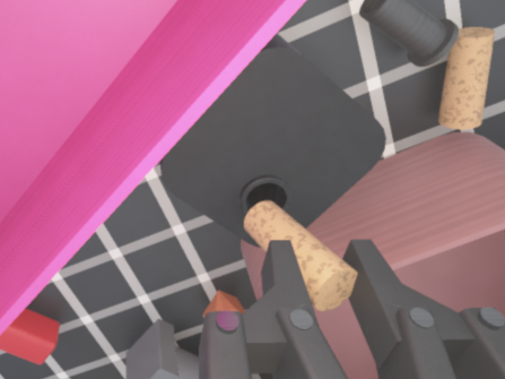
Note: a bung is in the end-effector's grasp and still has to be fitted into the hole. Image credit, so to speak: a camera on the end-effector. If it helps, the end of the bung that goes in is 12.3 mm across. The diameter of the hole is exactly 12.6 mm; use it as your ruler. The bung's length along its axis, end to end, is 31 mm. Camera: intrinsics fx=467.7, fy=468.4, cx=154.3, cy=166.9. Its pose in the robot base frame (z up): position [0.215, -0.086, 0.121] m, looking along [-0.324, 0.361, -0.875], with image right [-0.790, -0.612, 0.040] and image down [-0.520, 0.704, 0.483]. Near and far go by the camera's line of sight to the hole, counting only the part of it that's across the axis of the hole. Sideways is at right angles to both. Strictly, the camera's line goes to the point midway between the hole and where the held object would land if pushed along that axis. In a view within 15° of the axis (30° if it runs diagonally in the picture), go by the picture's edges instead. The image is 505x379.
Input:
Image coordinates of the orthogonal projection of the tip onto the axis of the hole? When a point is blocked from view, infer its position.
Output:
(272, 215)

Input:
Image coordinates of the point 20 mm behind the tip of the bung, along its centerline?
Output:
(305, 260)

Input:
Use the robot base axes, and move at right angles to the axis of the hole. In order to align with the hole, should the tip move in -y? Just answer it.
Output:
Yes

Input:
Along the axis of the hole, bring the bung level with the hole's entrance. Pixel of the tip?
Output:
(254, 202)

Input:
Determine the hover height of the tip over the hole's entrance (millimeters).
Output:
8 mm

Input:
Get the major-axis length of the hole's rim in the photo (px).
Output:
42 px

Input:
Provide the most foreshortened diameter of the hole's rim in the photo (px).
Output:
33 px

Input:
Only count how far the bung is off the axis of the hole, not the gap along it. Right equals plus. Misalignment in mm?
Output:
-3 mm

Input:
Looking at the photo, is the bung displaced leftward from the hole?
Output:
Yes

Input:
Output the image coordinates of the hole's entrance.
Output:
(266, 200)

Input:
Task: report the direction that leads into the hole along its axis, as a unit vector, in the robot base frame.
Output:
[0.00, 0.00, -1.00]

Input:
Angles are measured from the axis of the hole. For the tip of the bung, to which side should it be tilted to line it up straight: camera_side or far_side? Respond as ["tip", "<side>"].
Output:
["tip", "far_side"]

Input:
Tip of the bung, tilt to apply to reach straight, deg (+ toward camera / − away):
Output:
-11.1°

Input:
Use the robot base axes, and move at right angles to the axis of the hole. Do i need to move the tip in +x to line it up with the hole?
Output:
No

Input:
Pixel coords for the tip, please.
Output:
(260, 217)

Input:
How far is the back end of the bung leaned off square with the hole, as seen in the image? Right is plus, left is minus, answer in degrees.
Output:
18.2°

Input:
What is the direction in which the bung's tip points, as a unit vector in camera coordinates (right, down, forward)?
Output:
[-0.40, -0.47, 0.79]

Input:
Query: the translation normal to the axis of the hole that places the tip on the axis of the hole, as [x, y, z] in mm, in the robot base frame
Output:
[-2.3, -2.7, 0.0]
